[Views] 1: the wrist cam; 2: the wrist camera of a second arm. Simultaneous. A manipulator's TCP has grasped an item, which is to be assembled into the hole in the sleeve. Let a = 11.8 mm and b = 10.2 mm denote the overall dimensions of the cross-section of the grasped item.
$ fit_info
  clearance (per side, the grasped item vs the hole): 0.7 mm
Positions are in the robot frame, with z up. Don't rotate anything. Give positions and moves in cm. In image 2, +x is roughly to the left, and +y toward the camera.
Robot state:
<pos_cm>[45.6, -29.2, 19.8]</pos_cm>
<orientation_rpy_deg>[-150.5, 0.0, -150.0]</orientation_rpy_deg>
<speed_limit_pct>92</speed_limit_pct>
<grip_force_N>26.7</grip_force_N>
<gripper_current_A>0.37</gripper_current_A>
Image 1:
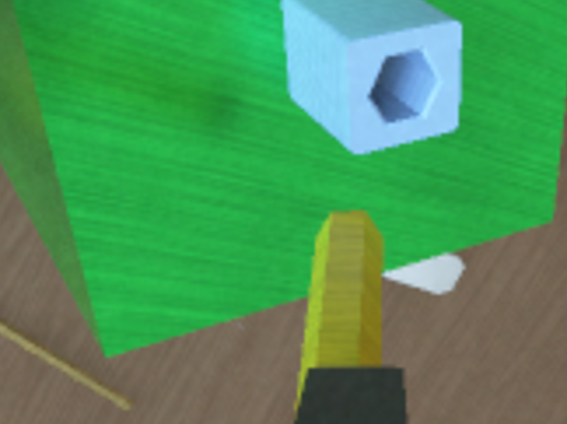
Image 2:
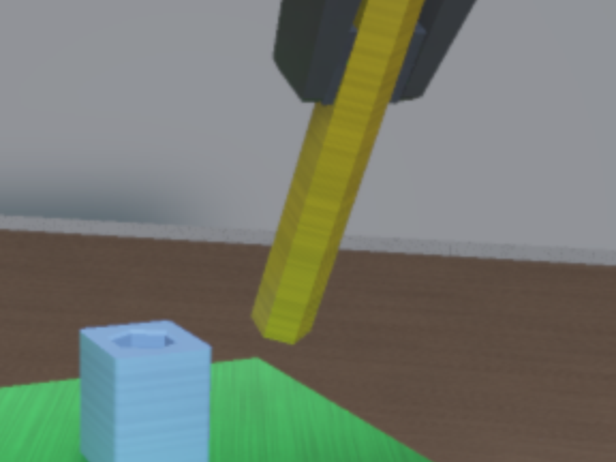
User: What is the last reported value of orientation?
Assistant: [-150.5, 0.0, -150.0]
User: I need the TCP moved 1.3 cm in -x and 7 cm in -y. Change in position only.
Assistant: [-1.3, -7.0, 0.0]
